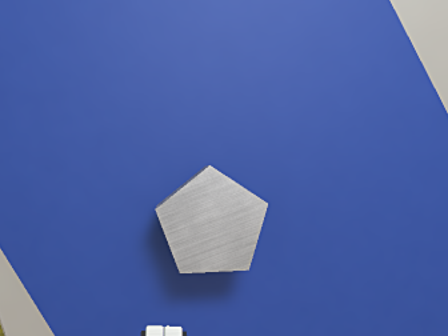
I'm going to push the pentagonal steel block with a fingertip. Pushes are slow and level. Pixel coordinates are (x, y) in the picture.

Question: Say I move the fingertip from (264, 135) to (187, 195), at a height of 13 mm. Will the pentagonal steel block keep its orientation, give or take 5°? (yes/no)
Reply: no
